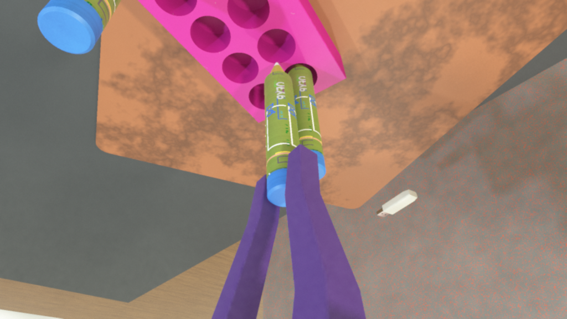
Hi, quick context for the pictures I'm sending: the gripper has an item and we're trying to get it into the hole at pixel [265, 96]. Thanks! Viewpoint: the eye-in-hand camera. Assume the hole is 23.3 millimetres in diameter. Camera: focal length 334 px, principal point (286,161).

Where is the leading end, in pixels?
(276,63)
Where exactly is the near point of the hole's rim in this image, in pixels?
(265,83)
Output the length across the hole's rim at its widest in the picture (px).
34
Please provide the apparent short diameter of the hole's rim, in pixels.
26
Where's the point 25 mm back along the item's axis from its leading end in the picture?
(278,87)
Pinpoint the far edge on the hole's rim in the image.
(265,109)
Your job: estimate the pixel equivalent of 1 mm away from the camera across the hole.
1.1
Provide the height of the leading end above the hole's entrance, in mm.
2.4
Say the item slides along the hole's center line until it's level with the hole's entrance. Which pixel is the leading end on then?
(276,61)
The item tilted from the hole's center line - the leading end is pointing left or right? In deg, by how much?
1° left
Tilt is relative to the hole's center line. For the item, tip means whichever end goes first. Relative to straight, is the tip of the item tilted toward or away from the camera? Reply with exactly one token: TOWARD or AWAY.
AWAY
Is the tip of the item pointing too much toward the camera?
No
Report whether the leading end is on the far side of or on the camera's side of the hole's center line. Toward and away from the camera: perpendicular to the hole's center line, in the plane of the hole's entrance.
Camera's side
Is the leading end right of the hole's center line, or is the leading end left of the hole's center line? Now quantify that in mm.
7.8 mm right
